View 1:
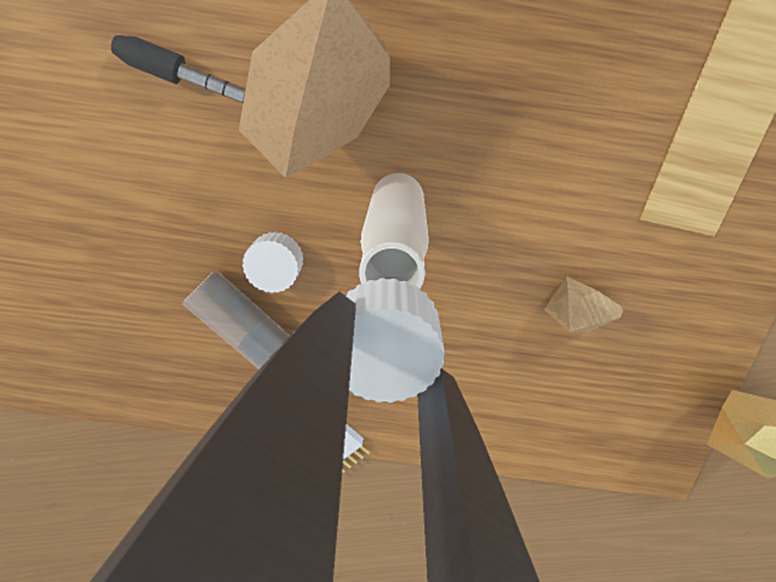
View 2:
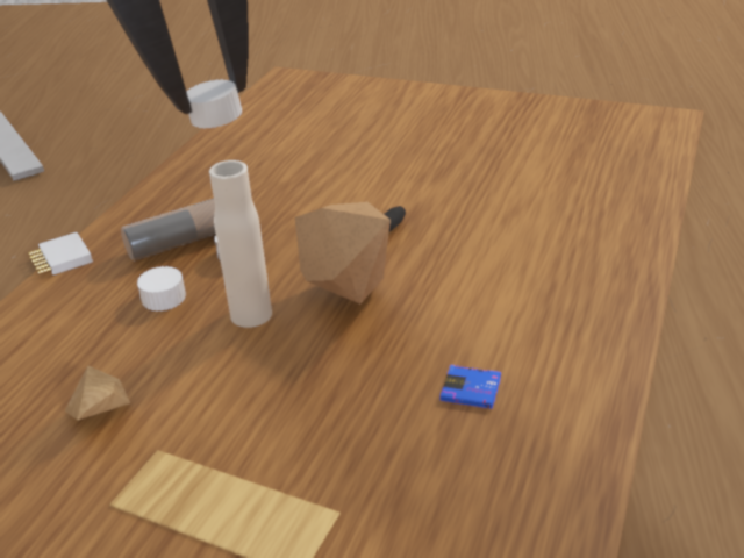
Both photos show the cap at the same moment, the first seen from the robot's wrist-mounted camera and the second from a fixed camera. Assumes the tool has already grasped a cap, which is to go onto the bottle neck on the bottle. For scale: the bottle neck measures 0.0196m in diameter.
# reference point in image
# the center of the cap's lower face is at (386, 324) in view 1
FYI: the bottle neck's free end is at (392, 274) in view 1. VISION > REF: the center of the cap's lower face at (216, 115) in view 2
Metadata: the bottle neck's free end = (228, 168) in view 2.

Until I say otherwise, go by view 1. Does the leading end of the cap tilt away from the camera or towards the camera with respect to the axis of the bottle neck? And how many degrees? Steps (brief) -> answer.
Leading end at (386, 324)
10 mm back along its center line: (386, 348)
If it were straight, that would be at (384, 344)
The difference has a component of 3.9 px away from the camera
At about 3.81 px/mm, that's 3.9 / 3.81 = 1.0 mm
Its rear end leans asin(1.0 / 10) = 6° that way, so its leading end points towards the camera
So: 6° towards
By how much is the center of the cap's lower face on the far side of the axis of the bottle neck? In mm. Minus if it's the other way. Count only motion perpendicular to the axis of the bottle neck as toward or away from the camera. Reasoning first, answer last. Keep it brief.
View 1: leading end at (386, 324), bottle neck at (392, 274)
View 2: leading end at (216, 115), bottle neck at (228, 168)
Let g be the gap along the axis, d the offset away from view 1's camera, and s the offset to the right in view 1
s ≈ -0.3 mm
In view 1 it looks 12.6 mm out along the axis: 0.37 g + 0.93 d = 12.6
In view 2 it looks 26.9 mm out along the axis: 0.89 g + 0.22 d - 0.4 s = 26.9
Solving: g = 29.7 mm, d = 1.7 mm
So: 1.7
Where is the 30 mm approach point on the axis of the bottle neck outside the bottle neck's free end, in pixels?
(388, 318)
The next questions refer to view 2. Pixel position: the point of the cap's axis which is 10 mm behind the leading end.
(211, 97)
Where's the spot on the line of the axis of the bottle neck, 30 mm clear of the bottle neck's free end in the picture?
(219, 115)
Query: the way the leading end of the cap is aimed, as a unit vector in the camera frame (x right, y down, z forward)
[0.16, 0.80, 0.58]
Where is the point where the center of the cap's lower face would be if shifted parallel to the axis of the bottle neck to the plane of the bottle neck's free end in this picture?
(225, 168)
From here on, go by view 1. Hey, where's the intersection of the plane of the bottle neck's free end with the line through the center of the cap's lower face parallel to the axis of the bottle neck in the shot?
(390, 279)
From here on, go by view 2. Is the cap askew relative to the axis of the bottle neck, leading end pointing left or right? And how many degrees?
6° right
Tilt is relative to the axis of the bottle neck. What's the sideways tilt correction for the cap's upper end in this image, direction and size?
Right, 6°
